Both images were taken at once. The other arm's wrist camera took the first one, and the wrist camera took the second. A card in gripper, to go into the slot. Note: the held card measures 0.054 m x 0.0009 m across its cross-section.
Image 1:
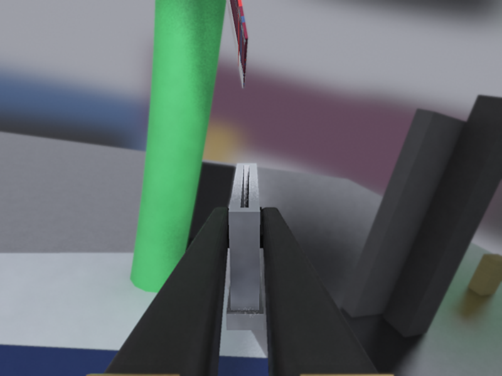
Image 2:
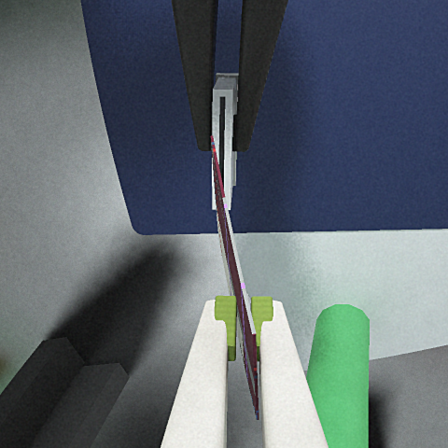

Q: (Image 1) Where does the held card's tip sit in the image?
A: (244, 69)
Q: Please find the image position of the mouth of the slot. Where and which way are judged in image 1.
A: (245, 181)
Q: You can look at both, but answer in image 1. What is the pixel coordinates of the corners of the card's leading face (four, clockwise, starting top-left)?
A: (245, 40), (248, 40), (244, 87), (242, 87)
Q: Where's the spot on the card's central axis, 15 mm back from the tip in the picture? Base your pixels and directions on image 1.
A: (237, 27)
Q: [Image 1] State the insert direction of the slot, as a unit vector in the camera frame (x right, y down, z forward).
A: [0.00, 0.95, 0.31]
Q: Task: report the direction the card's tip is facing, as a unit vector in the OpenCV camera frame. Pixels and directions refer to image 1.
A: [0.18, 0.98, 0.05]
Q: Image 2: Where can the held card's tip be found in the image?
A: (215, 192)
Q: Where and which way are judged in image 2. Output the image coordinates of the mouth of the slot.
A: (221, 152)
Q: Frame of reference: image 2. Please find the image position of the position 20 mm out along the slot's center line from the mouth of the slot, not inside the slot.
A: (218, 166)
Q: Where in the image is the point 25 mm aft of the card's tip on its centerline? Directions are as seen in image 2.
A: (223, 234)
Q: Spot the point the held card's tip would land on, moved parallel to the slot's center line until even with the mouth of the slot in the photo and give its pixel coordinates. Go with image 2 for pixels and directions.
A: (222, 158)
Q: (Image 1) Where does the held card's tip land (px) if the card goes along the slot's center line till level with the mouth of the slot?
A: (245, 179)
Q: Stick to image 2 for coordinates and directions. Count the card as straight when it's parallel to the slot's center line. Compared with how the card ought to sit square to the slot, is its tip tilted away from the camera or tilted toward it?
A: Toward it
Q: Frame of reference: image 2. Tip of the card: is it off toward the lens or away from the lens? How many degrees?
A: Toward the lens, 13°
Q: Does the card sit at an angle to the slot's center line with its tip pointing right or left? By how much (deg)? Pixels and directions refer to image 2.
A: 13° left
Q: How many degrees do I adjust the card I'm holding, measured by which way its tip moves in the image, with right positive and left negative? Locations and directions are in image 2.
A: 13°
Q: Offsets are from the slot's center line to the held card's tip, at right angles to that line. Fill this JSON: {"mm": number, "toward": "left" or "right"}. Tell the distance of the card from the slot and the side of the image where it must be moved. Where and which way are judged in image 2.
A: {"mm": 0.7, "toward": "left"}
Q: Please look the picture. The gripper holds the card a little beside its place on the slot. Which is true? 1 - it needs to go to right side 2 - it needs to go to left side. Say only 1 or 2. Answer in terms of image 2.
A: 2
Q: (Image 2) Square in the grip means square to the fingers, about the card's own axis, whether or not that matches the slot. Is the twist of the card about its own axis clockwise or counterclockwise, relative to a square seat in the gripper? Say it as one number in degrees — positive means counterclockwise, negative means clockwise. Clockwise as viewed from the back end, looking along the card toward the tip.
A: 2
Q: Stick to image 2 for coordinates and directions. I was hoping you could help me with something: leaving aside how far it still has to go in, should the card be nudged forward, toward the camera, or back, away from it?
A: forward
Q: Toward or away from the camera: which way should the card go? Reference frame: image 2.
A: Toward the camera
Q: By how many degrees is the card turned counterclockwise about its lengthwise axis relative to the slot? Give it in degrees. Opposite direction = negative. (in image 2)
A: 4
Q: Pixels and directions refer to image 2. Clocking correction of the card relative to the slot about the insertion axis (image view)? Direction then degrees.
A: CW 4 deg
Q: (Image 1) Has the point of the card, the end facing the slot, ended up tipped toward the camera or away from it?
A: Toward the camera
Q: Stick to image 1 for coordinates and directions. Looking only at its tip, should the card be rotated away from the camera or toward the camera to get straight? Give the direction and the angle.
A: Away from the camera, 15°
